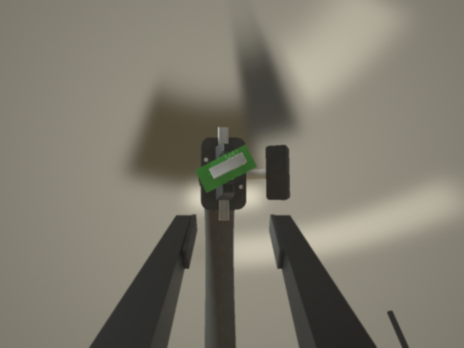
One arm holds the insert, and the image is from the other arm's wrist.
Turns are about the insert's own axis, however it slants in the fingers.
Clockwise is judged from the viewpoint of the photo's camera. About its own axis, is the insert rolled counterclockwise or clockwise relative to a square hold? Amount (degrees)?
Counterclockwise, 26.8°

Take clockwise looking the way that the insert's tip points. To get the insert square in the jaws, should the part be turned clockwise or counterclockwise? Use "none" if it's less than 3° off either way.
Counterclockwise

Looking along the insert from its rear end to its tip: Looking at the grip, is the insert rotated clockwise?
Yes
